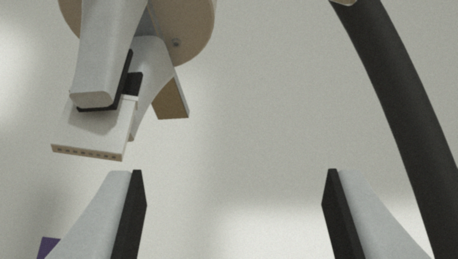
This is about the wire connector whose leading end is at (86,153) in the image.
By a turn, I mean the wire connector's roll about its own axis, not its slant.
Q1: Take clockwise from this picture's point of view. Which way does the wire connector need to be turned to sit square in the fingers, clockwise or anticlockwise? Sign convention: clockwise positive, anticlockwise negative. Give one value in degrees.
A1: -19

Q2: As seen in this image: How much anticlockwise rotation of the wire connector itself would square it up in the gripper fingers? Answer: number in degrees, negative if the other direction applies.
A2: 19

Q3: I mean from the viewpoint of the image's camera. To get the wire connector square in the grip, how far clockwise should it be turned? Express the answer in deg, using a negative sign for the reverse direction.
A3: -19

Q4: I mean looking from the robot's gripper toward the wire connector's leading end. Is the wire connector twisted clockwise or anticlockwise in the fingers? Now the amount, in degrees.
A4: anticlockwise, 19 degrees
